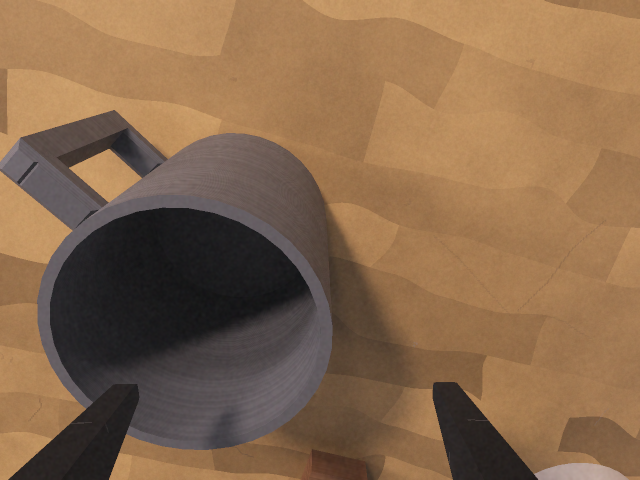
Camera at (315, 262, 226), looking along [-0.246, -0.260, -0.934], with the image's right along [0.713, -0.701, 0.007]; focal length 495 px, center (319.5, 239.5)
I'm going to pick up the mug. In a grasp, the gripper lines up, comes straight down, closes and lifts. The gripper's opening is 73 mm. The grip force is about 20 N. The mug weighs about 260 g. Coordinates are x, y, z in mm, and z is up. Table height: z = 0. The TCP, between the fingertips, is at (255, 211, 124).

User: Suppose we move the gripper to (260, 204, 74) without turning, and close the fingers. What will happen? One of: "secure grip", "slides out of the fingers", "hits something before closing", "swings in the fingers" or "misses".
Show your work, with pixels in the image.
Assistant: Open fingertips: (214, 299) and (426, 298)
Their height above the table: 74 mm
Way in: clear.
The fingers overlap it by 28 mm from their tips.
Width at the pads: 5 mm
Once gripped, the pads press on it about 5° from head-on.
Weight: about 260 g
Center of mass: (211, 246), 45 mm horizontally from the middle of where it's gripped
The pads can hold that.
Answer: secure grip

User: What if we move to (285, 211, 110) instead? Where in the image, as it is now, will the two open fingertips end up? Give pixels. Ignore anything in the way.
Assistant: (228, 287) and (509, 286)

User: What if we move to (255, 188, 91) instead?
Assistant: (229, 365) and (455, 364)
